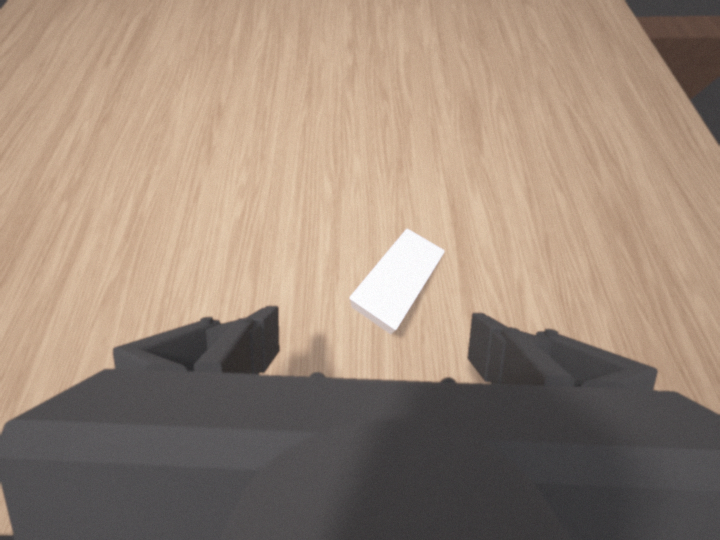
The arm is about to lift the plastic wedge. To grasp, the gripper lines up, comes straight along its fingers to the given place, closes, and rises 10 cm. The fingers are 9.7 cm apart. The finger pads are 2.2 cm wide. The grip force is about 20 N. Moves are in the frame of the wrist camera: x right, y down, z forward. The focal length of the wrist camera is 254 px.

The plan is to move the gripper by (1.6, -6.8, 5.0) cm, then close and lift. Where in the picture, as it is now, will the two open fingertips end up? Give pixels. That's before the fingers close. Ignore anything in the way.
(324, 217) and (461, 221)

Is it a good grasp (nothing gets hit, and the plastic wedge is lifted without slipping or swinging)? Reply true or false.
false

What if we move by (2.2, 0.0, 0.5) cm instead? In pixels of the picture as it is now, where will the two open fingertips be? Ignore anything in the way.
(323, 326) and (506, 333)

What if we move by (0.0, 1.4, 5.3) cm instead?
(302, 332) and (437, 337)

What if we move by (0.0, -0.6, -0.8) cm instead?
(274, 320) and (475, 327)

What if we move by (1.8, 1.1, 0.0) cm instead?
(315, 351) and (505, 358)
